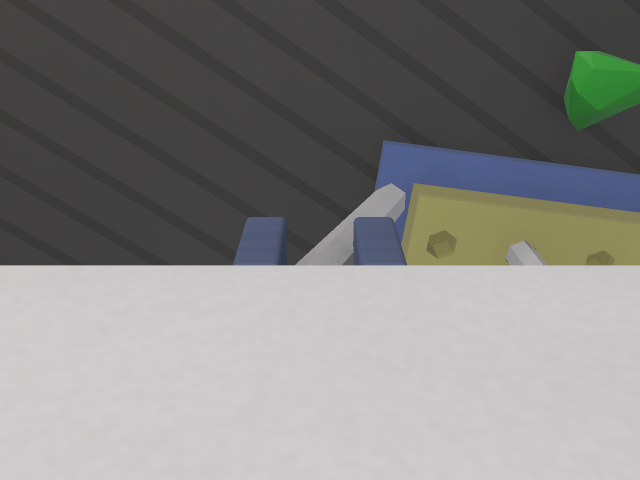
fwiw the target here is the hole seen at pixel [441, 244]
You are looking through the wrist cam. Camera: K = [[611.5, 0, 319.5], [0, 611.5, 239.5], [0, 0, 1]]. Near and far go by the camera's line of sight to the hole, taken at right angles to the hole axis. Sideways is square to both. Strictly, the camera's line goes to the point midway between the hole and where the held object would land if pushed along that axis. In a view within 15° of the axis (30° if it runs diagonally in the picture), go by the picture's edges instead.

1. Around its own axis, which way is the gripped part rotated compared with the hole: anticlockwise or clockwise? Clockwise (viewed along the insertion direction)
Anticlockwise
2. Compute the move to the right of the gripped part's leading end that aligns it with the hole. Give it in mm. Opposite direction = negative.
7.9
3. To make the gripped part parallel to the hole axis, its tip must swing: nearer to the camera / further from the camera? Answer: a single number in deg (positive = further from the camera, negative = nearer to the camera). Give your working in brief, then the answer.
Tip at (390, 199)
30 mm back along its center line: (358, 234)
If it were straight, that would be at (406, 248)
The difference has a component of 27.2 px nearer to the camera
At about 4.52 px/mm, that's 27.2 / 4.52 = 6.0 mm
Its rear end leans asin(6.0 / 30) = 12° that way, so its tip points further from the camera
Answer: -12
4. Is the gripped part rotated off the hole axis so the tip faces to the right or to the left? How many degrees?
16 degrees right
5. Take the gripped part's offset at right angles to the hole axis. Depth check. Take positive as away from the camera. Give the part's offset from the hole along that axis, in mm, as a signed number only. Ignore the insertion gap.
-25.5
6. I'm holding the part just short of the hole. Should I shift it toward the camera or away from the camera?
I should shift it away from the camera.
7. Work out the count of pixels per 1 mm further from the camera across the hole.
3.1
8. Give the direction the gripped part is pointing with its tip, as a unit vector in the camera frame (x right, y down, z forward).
[0.33, -0.30, 0.90]
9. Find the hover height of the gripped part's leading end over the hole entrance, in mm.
18.3
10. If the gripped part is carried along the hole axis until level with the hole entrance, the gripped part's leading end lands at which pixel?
(383, 177)
